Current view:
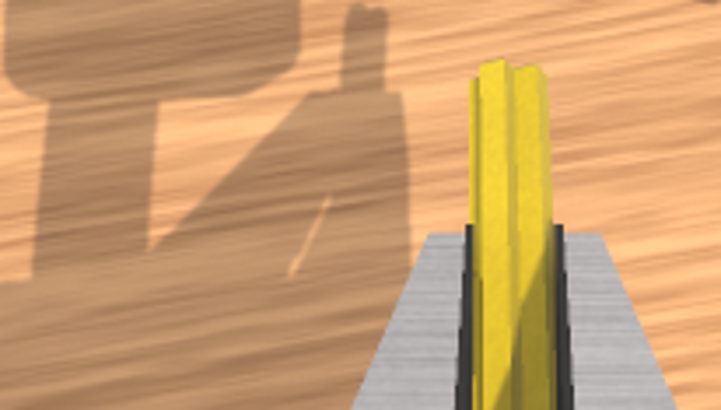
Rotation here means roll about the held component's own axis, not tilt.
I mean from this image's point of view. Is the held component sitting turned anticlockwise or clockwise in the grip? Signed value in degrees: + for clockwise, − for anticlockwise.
-25
